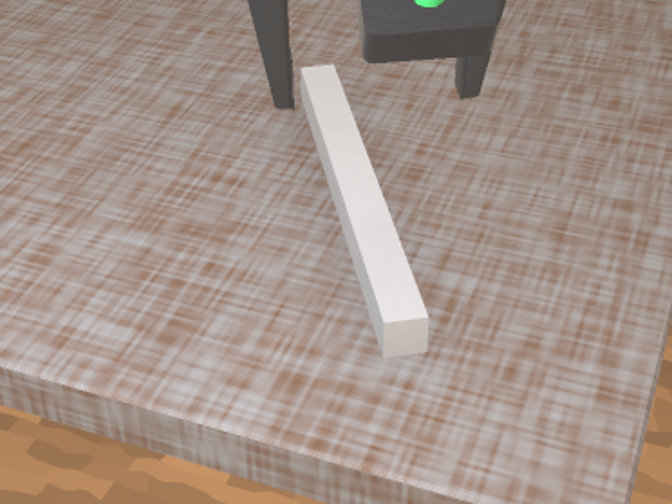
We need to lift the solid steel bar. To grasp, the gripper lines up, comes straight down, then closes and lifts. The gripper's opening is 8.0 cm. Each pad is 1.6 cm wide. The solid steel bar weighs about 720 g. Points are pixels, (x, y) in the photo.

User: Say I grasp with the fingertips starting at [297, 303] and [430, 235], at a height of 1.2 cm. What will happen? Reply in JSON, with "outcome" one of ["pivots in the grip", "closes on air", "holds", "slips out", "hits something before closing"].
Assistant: {"outcome": "pivots in the grip"}
